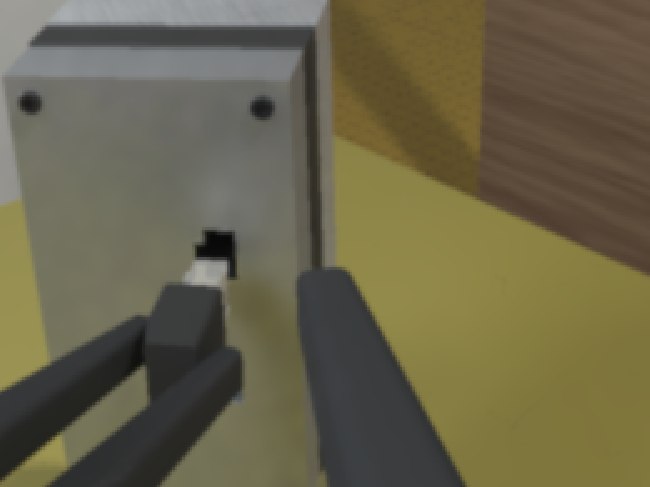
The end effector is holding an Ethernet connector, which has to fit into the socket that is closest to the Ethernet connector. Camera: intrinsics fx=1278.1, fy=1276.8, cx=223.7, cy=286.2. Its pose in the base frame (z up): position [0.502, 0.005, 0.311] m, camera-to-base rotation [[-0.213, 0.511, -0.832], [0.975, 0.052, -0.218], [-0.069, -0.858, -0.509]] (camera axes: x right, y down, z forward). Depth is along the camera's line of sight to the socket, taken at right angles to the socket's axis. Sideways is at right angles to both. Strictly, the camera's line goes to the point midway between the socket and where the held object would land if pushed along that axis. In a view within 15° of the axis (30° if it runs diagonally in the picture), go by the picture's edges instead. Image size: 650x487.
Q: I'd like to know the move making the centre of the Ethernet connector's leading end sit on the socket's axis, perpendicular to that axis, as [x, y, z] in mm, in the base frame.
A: [0.0, 0.0, 2.3]
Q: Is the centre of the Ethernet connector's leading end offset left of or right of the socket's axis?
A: Right
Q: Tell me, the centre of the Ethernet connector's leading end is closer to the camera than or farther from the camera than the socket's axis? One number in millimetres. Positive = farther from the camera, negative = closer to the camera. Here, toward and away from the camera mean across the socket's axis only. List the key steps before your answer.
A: Tip at [213, 284], socket at [220, 255]
Gap along the axis ≈ 8.2 mm
Pushed straight in, it lands at [221, 264]
Its miss has a component of 8.4 px farther from the camera
Scale that way ≈ 3.96 px/mm
Offset = 8.4 / 3.96 = 2.1 mm
So: 2.1
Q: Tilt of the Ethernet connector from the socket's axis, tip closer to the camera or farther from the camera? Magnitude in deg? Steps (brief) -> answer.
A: If it were straight, the Ethernet connector would be seen about 34° from end-on
It's seen about 34° from end-on
Its tail end leans 34 - 34 = 0°
So: 0 degrees
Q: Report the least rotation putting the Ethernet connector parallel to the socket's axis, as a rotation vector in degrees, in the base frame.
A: [0, 0, 0]
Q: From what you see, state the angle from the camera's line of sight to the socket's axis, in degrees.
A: 32 degrees
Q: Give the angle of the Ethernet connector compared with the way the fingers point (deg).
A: 24 degrees
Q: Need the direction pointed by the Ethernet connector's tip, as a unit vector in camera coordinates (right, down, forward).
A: [0.21, -0.51, 0.83]
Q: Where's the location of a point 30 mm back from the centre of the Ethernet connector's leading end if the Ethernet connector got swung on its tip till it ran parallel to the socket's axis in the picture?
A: [177, 365]
